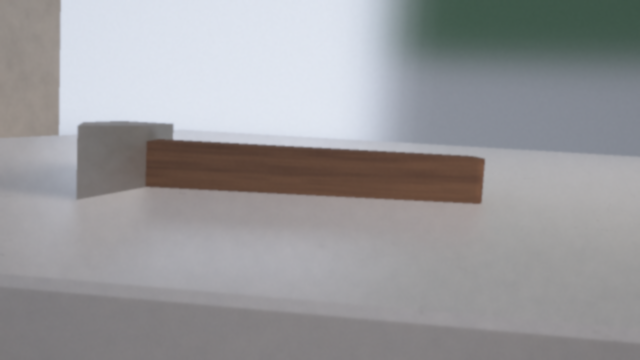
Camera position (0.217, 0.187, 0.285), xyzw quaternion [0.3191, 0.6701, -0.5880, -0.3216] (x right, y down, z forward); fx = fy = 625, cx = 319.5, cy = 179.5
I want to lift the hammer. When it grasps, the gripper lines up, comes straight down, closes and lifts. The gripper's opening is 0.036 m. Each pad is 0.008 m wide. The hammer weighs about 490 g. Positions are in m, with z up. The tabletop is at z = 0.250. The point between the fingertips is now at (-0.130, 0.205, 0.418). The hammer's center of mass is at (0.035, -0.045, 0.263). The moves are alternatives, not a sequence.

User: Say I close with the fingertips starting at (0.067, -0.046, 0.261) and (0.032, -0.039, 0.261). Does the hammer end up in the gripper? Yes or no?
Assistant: No

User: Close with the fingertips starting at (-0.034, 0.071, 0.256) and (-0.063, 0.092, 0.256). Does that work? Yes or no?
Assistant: No
